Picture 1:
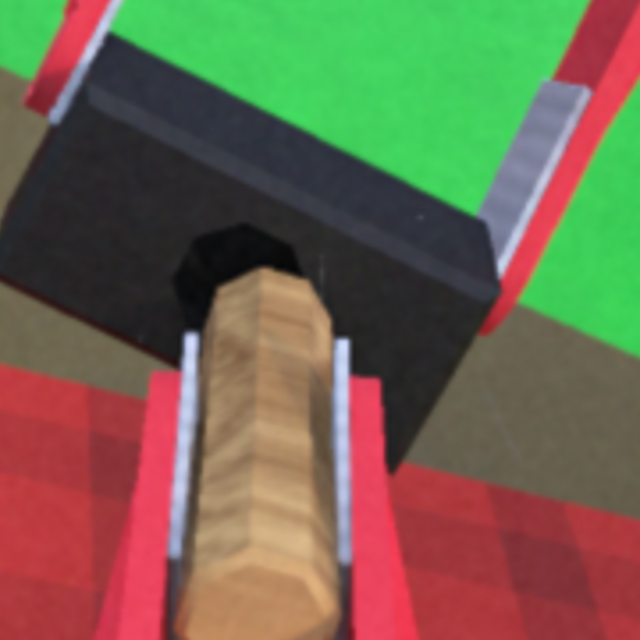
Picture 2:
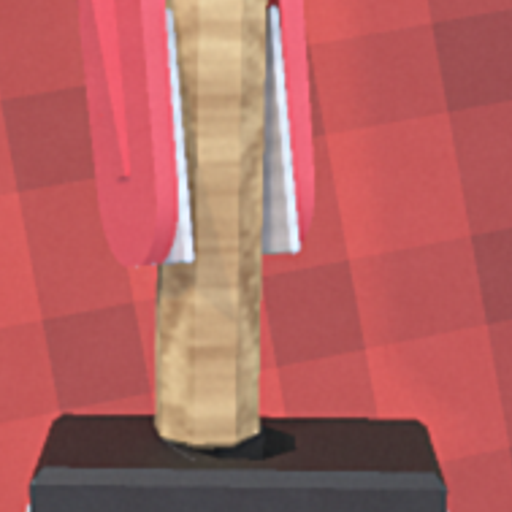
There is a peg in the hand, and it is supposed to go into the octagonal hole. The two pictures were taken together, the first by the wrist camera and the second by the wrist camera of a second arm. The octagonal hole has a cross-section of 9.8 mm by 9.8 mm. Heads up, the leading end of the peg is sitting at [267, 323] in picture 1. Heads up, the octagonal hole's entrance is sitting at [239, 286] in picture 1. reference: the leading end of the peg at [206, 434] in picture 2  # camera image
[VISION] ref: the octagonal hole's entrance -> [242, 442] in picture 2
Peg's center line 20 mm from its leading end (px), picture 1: [263, 442]
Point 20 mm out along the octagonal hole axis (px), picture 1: [232, 400]
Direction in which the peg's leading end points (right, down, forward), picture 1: [0.00, -0.21, 0.98]
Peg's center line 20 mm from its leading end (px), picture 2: [209, 222]
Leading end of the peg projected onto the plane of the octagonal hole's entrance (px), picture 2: [206, 435]
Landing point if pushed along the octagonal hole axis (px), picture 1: [267, 323]
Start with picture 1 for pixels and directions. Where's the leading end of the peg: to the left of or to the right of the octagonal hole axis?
Right
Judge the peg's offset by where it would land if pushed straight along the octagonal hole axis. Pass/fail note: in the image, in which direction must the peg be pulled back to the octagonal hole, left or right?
Left
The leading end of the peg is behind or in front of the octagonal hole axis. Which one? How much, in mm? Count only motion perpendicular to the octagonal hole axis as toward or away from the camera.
2.9 mm behind
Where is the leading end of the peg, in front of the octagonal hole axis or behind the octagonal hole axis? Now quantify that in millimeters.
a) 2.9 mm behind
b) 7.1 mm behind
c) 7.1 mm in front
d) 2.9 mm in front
a
